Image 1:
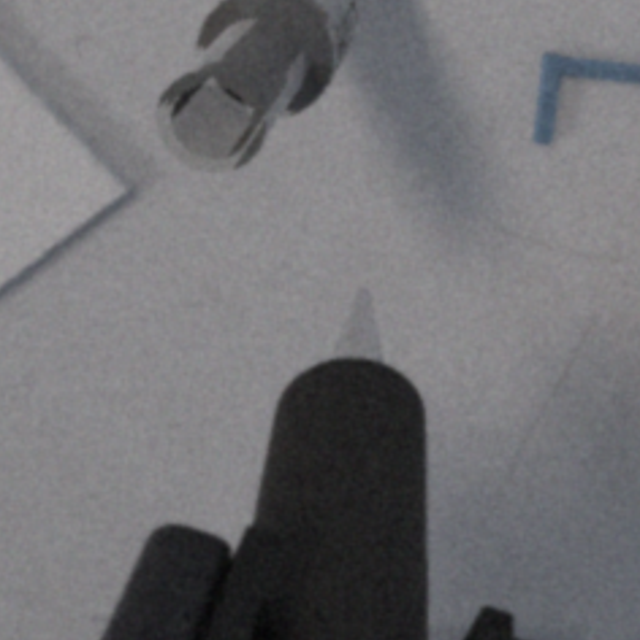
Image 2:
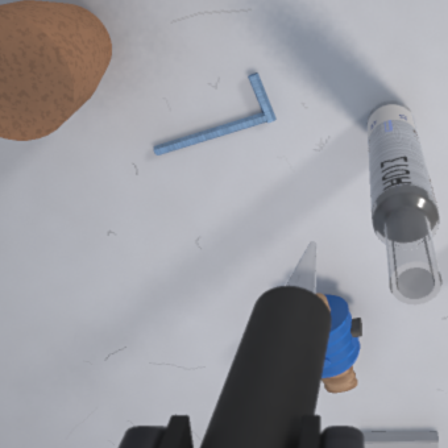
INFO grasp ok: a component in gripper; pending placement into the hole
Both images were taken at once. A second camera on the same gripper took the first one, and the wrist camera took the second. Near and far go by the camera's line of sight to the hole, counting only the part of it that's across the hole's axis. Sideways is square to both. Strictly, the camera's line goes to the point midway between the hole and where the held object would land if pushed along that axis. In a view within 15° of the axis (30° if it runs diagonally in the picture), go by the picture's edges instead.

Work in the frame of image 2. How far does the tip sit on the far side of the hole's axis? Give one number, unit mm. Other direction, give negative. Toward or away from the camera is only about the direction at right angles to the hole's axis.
-10.6
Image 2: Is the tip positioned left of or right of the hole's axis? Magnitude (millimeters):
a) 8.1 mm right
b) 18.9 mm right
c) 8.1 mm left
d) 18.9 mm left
d
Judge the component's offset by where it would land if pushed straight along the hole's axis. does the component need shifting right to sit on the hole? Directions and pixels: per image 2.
yes
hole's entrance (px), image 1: [211, 122]
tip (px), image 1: [362, 293]
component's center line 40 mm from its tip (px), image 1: [333, 604]
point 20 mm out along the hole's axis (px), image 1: [143, 206]
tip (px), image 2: [313, 244]
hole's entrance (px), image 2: [415, 283]
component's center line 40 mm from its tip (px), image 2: [262, 422]
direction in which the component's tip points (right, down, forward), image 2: [0.09, -0.44, 0.89]
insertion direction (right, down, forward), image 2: [0.00, -0.44, 0.90]
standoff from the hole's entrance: 1.8 mm
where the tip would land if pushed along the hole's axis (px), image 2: [313, 238]
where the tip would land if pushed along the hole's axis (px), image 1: [365, 285]
